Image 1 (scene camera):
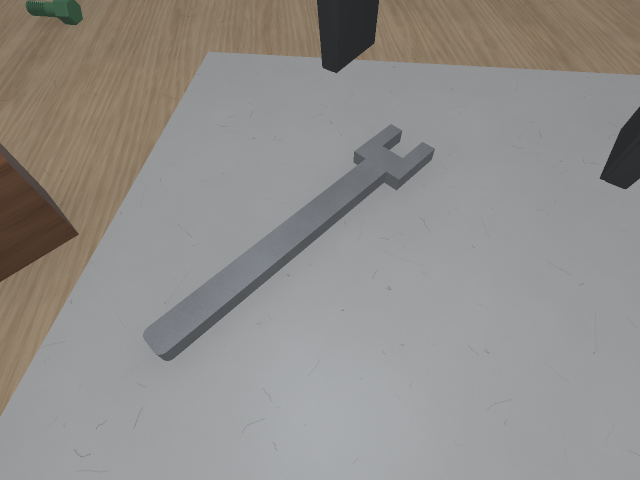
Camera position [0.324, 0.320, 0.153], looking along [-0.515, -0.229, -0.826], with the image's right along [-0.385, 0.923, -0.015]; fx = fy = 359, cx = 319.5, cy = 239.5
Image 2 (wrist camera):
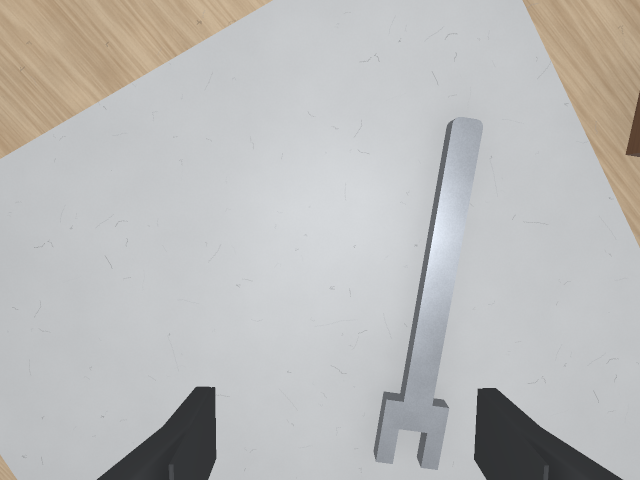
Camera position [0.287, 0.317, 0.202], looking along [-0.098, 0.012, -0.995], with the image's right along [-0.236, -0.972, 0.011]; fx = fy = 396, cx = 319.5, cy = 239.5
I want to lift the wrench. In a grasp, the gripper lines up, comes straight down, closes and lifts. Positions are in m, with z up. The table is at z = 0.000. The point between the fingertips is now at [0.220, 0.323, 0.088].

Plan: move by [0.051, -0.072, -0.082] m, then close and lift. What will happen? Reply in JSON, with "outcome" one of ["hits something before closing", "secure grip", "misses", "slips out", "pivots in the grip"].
{"outcome": "secure grip"}
